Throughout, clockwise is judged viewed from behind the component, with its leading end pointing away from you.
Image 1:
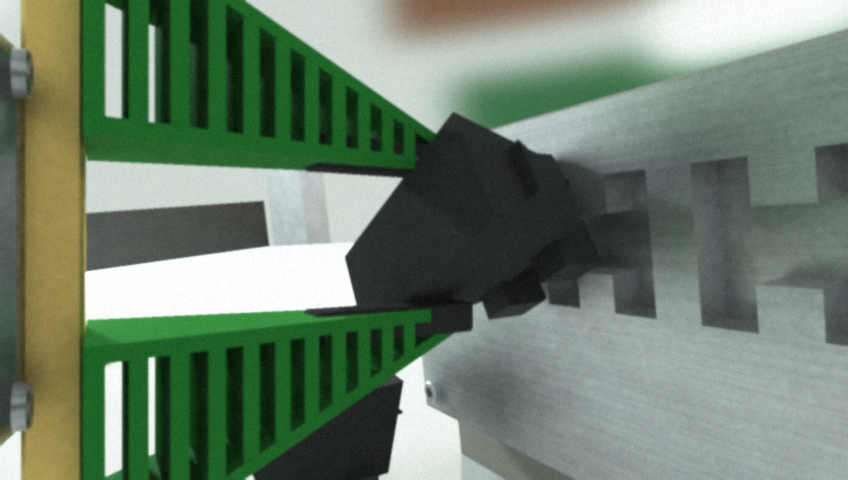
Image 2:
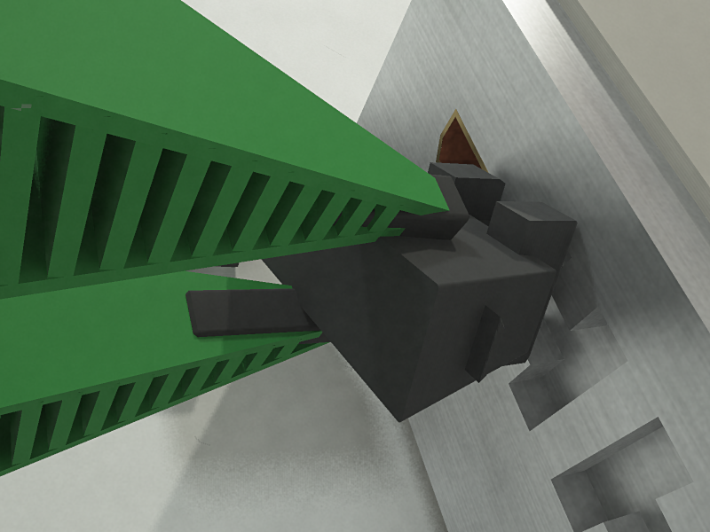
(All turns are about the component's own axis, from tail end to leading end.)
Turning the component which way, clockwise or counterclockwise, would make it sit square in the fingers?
clockwise

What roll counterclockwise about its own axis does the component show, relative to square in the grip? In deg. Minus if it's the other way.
+29
